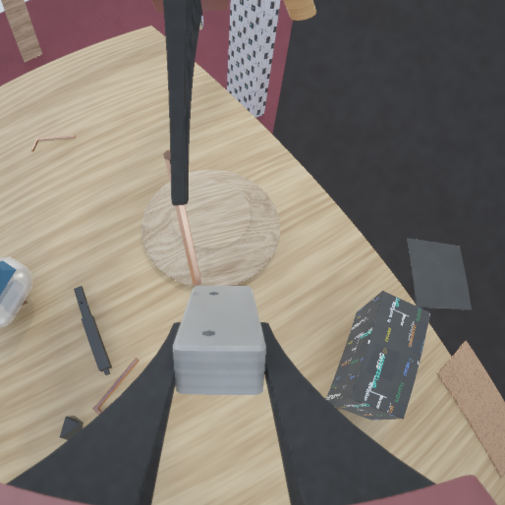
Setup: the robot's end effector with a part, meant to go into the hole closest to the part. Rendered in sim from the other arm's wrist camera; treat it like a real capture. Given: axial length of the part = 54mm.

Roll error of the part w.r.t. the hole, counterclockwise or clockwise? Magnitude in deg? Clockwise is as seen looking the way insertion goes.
Hard to tell from this view: somewhere between 31° clockwise and 17° counterclockwise. I'd look again from closer, or from another side.

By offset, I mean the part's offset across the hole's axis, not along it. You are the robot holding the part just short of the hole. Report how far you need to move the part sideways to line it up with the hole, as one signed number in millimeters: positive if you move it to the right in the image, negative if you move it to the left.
+6.7 mm

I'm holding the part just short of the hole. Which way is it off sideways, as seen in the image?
Left.

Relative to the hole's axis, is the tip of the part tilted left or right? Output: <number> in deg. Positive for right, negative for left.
11

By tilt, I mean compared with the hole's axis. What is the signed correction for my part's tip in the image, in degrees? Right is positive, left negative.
-11°

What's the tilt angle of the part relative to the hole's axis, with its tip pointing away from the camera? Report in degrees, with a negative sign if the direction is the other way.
7

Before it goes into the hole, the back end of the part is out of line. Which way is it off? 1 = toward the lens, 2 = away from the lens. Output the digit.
1

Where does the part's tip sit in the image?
(197, 283)

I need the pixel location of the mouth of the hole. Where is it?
(214, 293)

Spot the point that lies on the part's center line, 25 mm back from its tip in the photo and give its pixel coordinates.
(184, 224)

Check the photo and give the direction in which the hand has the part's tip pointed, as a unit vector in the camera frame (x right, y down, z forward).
[0.18, 0.93, 0.33]

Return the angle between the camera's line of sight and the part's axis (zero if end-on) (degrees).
67

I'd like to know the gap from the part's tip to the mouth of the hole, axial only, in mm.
4.5

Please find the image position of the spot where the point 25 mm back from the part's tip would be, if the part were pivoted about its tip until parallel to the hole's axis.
(196, 221)

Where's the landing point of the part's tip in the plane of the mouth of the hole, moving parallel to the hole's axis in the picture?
(197, 294)
